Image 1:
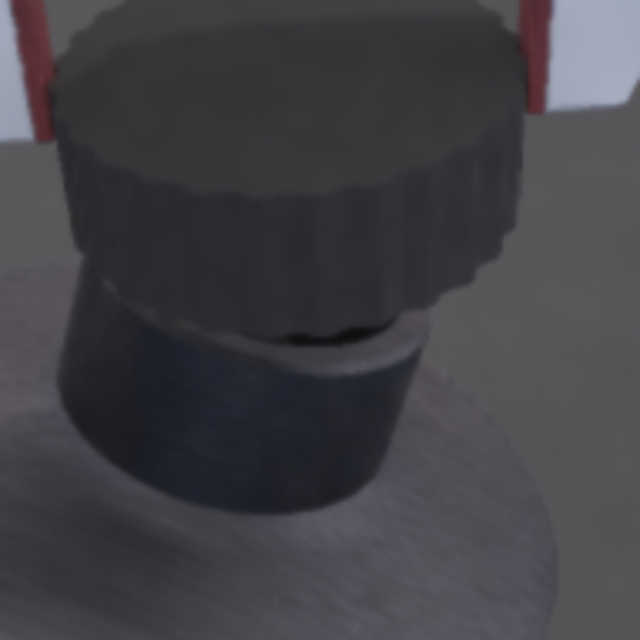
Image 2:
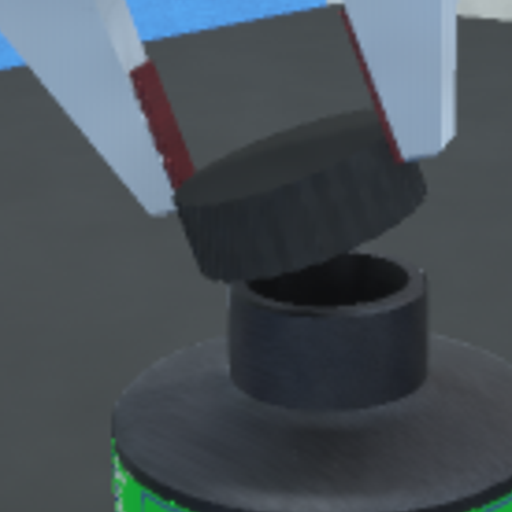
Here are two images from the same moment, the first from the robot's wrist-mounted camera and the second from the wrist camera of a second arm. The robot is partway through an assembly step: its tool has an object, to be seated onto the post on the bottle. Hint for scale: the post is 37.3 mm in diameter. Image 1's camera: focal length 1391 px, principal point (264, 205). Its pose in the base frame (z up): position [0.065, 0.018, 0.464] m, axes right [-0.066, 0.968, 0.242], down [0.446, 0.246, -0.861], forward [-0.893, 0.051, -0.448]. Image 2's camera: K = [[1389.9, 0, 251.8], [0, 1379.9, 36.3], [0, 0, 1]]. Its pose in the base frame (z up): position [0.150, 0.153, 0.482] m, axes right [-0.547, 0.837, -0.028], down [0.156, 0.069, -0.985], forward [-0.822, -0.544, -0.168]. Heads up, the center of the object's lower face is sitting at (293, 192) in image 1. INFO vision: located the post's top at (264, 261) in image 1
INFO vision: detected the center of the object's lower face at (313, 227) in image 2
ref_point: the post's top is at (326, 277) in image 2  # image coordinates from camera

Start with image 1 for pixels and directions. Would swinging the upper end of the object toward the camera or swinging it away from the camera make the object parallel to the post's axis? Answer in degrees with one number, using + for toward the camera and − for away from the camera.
-10
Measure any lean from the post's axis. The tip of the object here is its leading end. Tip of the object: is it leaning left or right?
Right.
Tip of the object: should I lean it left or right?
Left.
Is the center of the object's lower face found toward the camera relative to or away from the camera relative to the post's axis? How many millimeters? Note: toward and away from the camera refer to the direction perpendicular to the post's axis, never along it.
5.3 mm toward
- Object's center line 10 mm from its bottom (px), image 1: (288, 104)
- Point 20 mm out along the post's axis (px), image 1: (313, 89)
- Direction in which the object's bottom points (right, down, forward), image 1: [0.06, 0.82, 0.57]
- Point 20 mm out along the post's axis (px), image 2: (324, 173)
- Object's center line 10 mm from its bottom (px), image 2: (294, 177)
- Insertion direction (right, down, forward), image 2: [0.03, 0.99, 0.17]
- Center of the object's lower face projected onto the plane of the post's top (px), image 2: (314, 286)
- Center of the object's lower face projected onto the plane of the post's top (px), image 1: (265, 288)
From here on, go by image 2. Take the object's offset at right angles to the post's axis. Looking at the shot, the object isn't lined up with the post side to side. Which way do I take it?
Right
